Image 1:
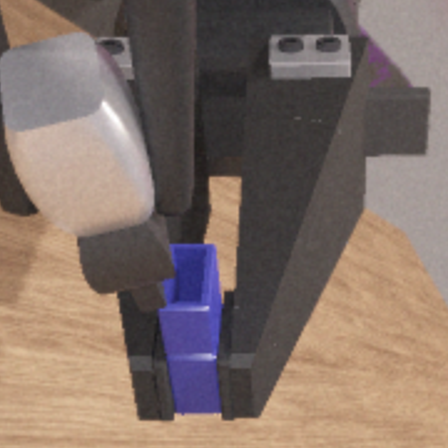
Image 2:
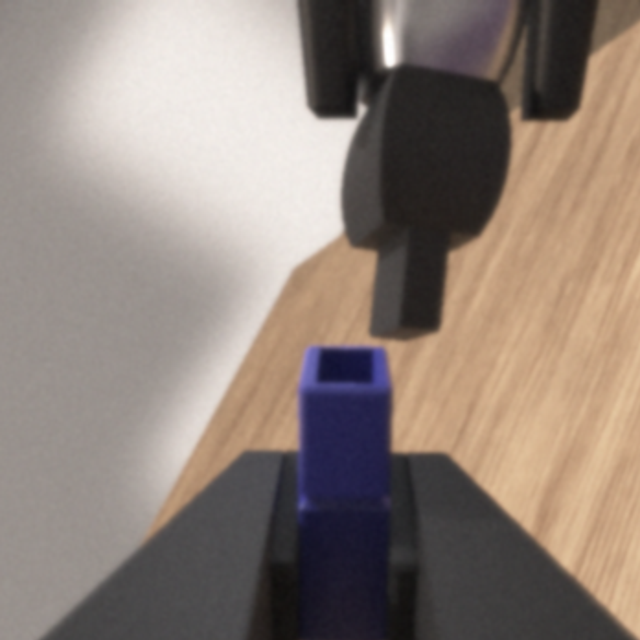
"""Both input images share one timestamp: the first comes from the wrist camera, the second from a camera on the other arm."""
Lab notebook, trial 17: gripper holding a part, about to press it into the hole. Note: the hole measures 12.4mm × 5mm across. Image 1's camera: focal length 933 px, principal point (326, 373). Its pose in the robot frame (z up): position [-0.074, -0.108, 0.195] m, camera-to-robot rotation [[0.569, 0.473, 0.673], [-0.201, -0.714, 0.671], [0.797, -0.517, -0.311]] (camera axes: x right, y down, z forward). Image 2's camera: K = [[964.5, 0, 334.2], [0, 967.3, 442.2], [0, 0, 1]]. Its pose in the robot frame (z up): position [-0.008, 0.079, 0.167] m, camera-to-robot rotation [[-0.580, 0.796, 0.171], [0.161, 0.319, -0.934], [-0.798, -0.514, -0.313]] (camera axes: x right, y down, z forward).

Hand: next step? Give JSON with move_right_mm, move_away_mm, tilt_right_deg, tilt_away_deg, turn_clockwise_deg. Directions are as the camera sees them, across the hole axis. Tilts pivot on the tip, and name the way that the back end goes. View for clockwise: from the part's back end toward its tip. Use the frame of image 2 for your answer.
{"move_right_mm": -4.8, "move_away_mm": -3.3, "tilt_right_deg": -5, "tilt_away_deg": -19, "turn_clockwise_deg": 11}
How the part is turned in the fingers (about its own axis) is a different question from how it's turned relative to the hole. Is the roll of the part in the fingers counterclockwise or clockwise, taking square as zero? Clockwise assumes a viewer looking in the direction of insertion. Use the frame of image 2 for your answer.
counterclockwise
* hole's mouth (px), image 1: (187, 274)
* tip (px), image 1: (149, 279)
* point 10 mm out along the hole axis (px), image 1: (179, 219)
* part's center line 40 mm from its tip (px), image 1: (52, 86)
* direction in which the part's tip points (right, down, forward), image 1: [0.08, 0.41, 0.91]
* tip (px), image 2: (402, 334)
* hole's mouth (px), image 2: (346, 364)
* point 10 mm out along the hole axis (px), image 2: (347, 246)
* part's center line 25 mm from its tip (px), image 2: (431, 51)
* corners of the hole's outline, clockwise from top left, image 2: (319, 347), (373, 348), (377, 384), (314, 383)
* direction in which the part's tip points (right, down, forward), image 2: [-0.10, 0.99, 0.00]
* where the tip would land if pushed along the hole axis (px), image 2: (401, 356)
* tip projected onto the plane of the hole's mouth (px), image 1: (151, 289)
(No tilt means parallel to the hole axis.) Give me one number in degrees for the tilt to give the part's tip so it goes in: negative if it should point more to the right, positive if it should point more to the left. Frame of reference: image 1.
+9°
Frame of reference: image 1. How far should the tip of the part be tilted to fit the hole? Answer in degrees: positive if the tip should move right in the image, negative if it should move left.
-9°
